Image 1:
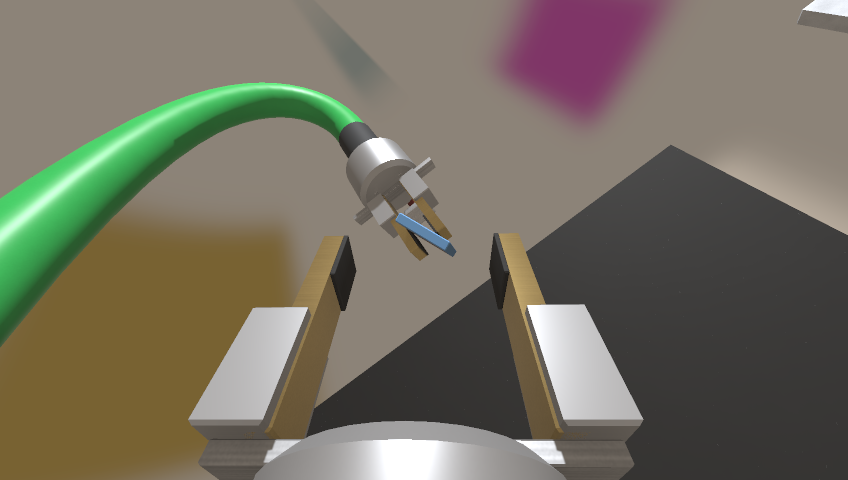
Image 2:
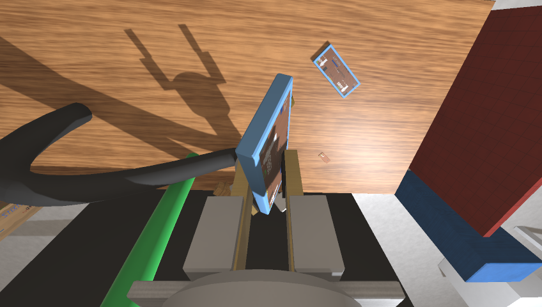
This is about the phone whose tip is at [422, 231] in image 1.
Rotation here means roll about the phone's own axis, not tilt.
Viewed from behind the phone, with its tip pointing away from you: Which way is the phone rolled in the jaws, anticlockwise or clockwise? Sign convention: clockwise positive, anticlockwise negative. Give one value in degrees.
21.8
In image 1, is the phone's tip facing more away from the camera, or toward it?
Toward
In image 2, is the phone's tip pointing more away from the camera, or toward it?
Away
